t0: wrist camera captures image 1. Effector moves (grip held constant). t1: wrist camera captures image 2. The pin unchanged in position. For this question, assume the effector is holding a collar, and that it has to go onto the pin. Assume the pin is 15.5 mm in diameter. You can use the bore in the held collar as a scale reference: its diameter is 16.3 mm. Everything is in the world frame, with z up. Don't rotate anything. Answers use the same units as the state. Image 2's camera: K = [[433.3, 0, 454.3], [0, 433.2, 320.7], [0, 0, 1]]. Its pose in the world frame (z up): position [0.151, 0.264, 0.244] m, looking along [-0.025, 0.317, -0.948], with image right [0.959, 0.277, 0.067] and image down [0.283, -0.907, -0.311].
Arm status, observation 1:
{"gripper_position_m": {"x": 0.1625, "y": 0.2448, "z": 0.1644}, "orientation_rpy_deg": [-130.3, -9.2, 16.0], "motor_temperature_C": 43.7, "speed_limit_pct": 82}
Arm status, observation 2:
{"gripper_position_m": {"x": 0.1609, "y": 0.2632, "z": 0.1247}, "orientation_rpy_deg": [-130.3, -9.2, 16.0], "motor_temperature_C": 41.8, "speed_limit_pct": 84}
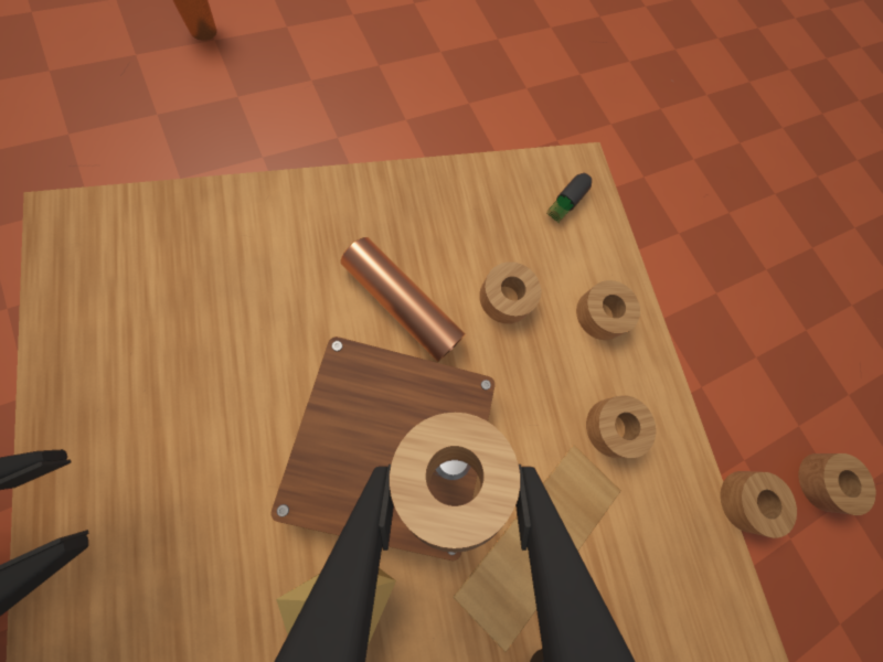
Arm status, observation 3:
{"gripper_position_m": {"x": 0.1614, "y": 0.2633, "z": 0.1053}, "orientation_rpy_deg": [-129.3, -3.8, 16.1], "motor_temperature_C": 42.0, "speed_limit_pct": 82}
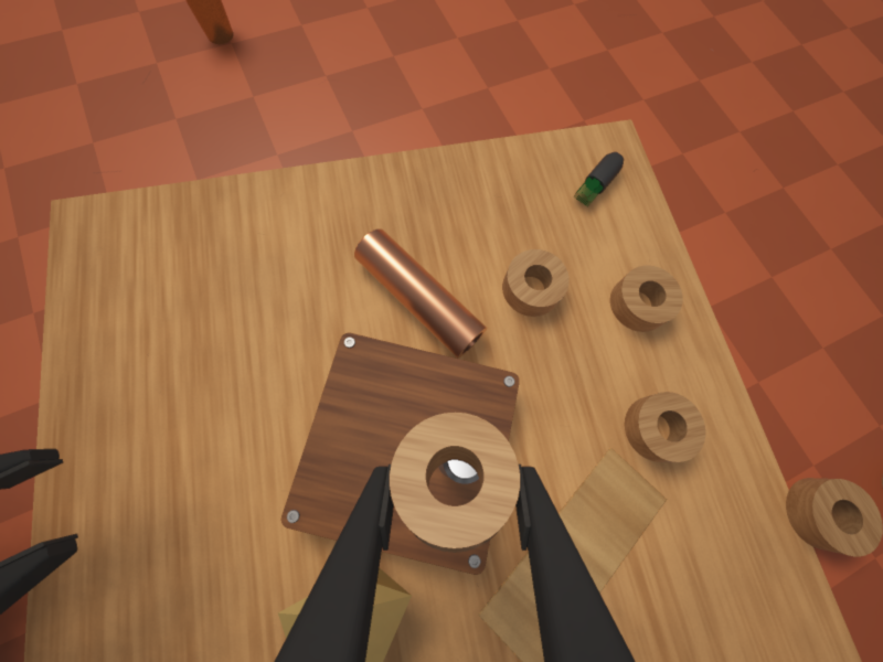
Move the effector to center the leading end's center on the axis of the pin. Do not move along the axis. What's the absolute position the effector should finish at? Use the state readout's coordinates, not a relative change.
{"x": 0.1633, "y": 0.2723, "z": 0.1053}

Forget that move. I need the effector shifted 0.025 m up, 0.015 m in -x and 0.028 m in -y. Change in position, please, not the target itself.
{"x": -0.0150, "y": -0.0280, "z": 0.0250}

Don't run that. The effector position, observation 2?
{"x": 0.1609, "y": 0.2632, "z": 0.1247}
